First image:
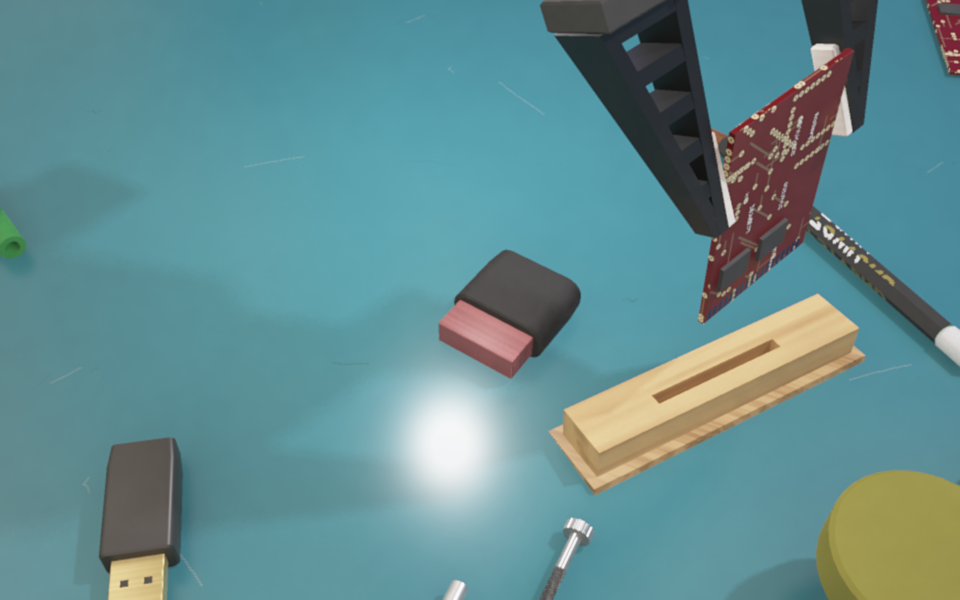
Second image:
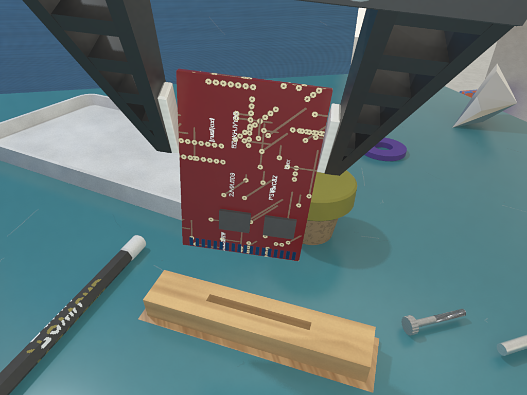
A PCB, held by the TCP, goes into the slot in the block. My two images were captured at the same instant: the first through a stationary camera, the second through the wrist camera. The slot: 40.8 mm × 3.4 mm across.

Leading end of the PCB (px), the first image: (751, 281)
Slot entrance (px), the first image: (717, 370)
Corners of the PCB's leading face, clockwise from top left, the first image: (697, 321), (797, 240), (802, 243), (703, 324)
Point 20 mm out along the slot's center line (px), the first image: (728, 316)
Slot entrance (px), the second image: (257, 311)
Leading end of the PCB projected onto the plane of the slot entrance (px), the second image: (243, 307)
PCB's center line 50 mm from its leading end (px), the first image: (787, 120)
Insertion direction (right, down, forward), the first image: [0.03, 0.73, 0.68]
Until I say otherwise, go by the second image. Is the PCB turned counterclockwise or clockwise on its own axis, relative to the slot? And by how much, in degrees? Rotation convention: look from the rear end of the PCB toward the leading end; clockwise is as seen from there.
Counterclockwise, 12°
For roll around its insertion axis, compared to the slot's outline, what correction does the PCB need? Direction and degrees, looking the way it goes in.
Clockwise 12°
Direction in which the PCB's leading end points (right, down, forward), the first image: [0.06, 0.66, 0.75]
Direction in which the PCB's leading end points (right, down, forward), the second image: [-0.09, 0.82, 0.57]
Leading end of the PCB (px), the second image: (240, 251)
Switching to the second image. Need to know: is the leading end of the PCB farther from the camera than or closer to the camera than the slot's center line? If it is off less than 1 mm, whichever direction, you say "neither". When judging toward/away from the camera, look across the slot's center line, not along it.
Farther
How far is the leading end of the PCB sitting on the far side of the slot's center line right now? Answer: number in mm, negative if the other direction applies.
2
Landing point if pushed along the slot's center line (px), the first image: (733, 362)
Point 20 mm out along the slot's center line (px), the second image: (256, 275)
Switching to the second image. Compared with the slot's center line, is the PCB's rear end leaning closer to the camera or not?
No
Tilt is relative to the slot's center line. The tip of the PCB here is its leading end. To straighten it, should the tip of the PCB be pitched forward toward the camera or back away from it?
The tip should be pitched back away from the camera.
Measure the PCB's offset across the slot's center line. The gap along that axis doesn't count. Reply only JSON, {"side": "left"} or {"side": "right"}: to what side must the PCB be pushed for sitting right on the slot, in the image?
{"side": "right"}
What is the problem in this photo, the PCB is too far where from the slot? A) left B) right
A
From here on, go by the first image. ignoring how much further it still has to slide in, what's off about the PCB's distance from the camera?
it's too far
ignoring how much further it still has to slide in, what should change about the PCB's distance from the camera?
make it closer
